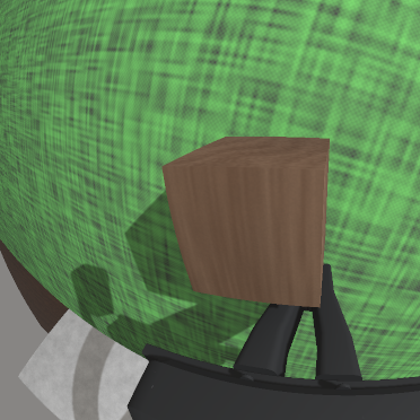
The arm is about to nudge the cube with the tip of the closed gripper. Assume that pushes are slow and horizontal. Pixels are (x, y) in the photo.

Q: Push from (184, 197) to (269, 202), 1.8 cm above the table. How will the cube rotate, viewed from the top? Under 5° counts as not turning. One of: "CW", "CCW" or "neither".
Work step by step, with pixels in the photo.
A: In the photo, it goes mostly right.
The center of mass is at (262, 210). Projected to the push's height, it's at (267, 202).
The push's line passes through the center of mass.
Pushing right, through the center of mass, slides it with almost no turn.
Answer: neither
